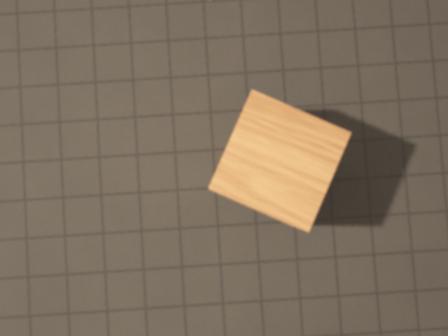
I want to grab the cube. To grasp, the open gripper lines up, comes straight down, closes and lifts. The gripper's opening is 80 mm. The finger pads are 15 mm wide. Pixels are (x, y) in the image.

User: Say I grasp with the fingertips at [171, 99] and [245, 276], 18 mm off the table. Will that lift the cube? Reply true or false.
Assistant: false
